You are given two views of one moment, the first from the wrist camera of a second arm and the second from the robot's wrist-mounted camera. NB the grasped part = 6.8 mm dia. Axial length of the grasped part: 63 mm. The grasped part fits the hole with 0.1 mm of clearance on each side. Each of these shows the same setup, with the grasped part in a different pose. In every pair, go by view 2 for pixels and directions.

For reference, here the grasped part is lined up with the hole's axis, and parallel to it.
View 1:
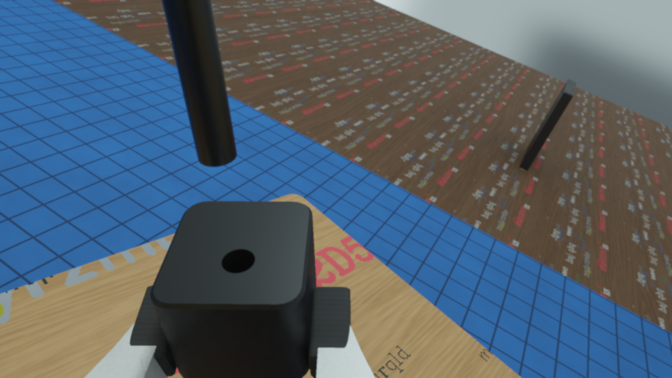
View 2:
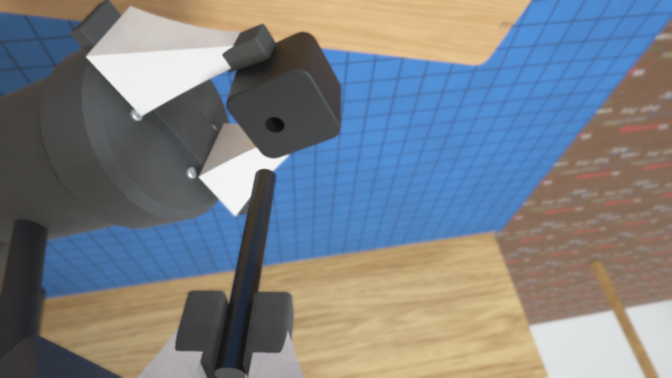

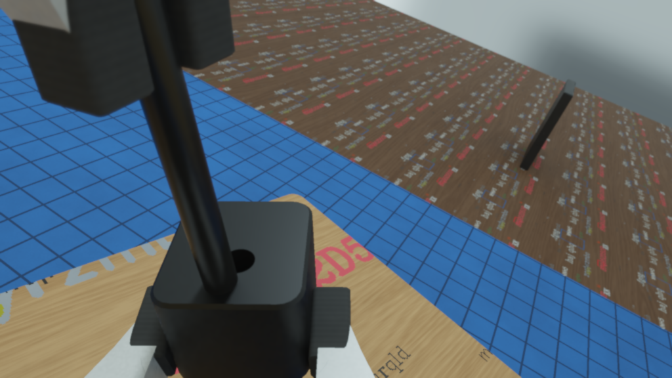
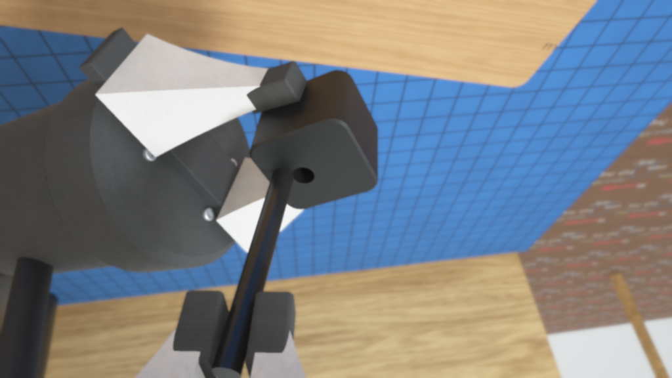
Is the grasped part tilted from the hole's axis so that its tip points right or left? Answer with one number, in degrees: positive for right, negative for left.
3

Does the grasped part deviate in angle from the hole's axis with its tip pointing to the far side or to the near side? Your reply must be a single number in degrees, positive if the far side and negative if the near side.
-1

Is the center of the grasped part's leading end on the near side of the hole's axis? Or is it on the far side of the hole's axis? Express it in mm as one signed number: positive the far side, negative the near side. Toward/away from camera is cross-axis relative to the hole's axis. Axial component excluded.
2

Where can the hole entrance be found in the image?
(303, 175)
